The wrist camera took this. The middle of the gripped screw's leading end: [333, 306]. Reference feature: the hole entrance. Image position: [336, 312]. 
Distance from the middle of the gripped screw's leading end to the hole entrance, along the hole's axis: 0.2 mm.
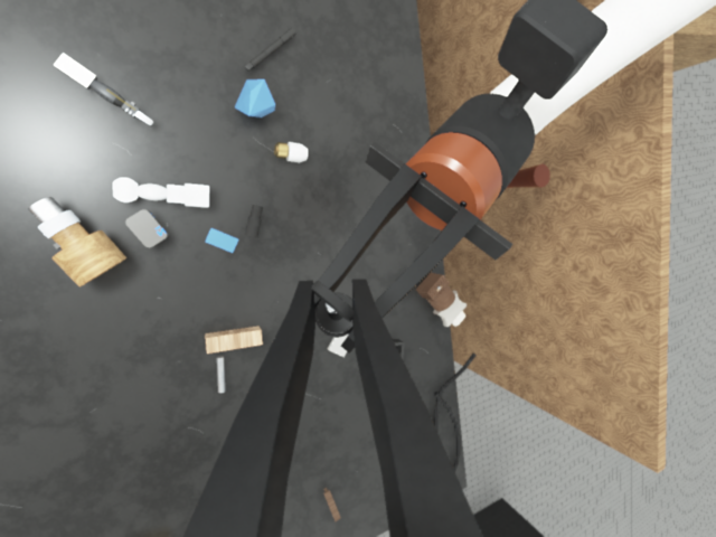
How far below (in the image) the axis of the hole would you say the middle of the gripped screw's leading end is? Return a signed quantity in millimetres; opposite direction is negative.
-3
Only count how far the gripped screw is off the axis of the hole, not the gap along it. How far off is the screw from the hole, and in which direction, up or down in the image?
3 mm up
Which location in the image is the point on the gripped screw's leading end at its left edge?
[326, 306]
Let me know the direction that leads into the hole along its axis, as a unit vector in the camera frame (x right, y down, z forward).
[-0.04, 0.23, 0.97]
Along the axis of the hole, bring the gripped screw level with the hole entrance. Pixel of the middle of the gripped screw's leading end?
[333, 306]
